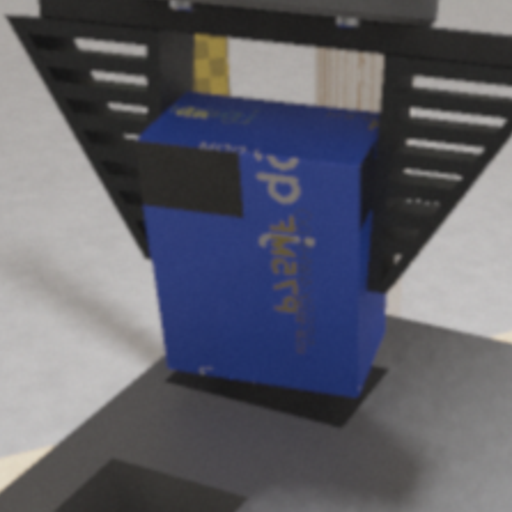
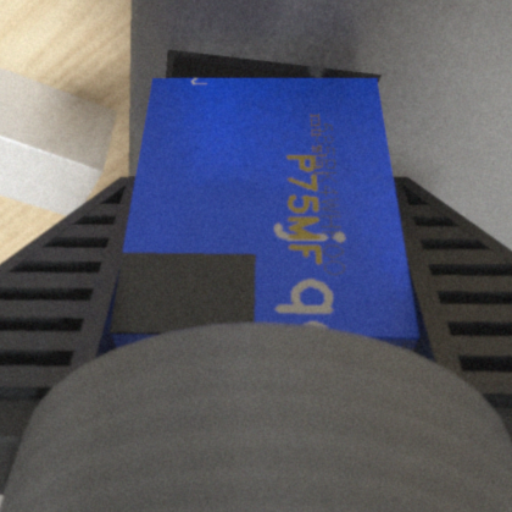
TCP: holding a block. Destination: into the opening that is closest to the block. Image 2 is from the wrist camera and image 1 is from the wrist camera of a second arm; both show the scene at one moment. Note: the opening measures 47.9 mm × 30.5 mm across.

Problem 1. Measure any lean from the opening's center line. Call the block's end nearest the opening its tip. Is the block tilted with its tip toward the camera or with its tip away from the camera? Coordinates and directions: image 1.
It's tilted 4° with its tip away from the camera.
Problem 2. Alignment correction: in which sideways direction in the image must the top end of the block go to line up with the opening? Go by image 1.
Right
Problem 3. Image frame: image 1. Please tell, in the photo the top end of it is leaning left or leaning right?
left
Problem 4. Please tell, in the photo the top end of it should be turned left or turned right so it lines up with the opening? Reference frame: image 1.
right
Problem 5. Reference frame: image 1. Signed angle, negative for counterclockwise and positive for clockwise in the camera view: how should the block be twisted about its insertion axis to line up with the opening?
9°
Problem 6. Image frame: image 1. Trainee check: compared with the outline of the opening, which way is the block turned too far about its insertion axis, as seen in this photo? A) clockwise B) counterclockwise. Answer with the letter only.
B
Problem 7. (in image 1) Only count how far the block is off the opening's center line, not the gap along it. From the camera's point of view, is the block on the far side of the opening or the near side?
The far side
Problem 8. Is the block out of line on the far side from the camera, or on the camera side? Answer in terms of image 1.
On the far side from the camera, 2 mm.
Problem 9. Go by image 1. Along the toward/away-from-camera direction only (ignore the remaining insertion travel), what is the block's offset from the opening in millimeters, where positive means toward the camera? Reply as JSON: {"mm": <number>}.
{"mm": -2}
